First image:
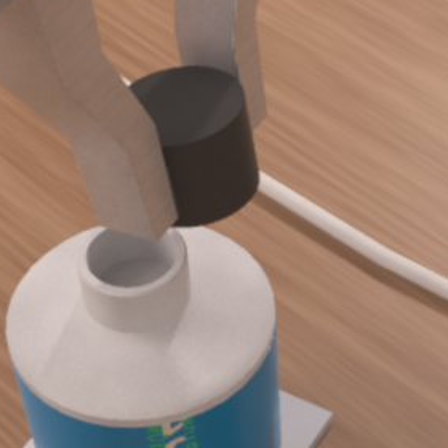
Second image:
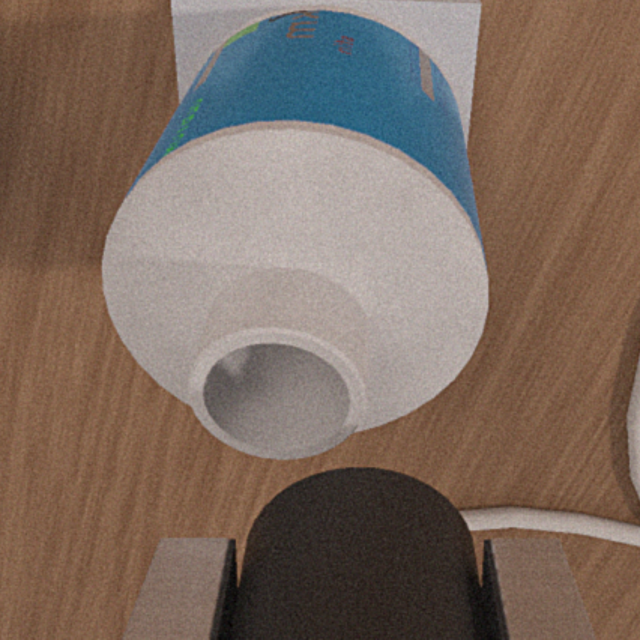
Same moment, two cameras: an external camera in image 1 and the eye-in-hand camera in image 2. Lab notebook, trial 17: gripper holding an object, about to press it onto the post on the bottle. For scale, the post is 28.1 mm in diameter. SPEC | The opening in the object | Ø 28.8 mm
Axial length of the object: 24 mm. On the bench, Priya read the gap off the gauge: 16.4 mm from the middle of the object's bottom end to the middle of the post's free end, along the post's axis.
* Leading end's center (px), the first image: (194, 186)
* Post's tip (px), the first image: (131, 254)
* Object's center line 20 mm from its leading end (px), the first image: (179, 119)
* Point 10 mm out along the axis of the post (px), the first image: (126, 225)
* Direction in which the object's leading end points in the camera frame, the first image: [0.13, 0.70, 0.70]
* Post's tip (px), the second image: (276, 399)
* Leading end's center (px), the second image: (359, 559)
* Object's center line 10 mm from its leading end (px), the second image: (359, 630)
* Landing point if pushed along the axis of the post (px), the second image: (364, 455)
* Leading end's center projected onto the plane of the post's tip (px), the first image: (199, 234)

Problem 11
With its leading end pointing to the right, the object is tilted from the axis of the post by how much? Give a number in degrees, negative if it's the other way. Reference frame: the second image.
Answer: -1

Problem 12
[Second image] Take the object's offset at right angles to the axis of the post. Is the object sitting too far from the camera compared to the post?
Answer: Yes

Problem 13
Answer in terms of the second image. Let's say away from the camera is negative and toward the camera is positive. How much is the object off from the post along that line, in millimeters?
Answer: -10.4 mm

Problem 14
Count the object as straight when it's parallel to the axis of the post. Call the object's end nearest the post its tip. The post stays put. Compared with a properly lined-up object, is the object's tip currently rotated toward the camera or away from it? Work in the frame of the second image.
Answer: The tip is rotated 9° away from the camera.

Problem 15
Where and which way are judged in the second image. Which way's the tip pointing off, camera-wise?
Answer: Away from the camera.
